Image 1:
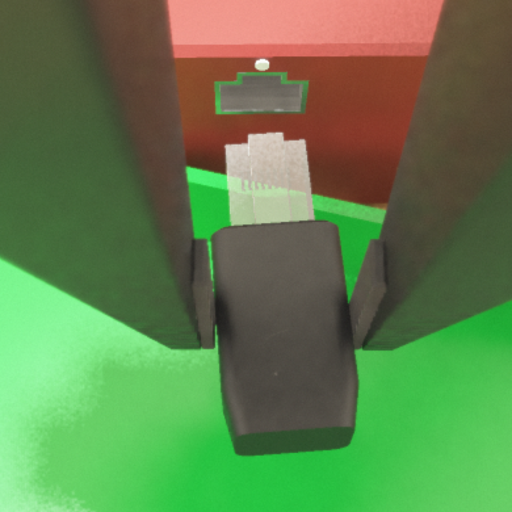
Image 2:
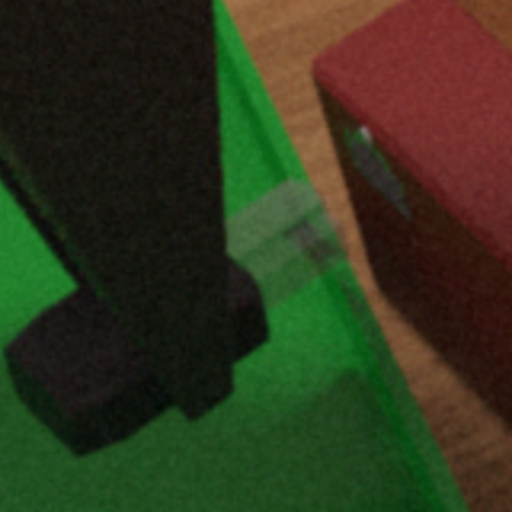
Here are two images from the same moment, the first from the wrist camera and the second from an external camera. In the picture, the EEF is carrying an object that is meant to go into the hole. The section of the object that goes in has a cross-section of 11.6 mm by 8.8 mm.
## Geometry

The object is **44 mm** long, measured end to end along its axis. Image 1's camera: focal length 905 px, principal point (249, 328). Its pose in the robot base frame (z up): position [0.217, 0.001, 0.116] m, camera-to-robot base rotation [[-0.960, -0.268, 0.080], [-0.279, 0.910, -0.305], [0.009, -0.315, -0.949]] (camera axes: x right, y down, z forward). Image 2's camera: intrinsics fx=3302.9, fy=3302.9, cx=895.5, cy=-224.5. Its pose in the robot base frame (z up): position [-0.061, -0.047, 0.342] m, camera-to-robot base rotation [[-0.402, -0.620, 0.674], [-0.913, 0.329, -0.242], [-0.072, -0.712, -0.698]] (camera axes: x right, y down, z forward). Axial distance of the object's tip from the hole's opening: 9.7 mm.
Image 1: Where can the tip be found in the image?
(264, 154)
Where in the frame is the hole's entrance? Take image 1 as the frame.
(261, 97)
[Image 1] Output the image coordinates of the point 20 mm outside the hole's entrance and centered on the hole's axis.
(263, 217)
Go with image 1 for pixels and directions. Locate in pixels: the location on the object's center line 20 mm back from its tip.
(276, 275)
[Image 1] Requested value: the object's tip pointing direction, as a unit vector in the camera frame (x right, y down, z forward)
[-0.08, -0.92, 0.38]
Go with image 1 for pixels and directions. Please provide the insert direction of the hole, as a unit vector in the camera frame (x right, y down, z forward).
[-0.02, -0.95, 0.32]
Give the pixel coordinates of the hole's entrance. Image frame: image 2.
(378, 175)
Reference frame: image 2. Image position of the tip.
(320, 216)
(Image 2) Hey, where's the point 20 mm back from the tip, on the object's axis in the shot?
(197, 298)
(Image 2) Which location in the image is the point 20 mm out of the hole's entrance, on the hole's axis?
(254, 257)
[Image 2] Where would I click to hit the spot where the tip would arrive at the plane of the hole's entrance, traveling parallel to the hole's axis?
(379, 176)
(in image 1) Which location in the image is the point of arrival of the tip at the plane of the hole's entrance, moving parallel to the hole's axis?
(263, 97)
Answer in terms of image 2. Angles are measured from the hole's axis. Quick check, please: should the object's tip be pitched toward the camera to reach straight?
Yes
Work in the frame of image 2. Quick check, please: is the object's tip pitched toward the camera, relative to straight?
No
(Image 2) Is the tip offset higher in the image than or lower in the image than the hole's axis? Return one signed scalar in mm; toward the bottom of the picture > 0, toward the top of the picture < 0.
0
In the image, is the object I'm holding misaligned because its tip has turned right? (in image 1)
No
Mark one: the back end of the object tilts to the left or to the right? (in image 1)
right
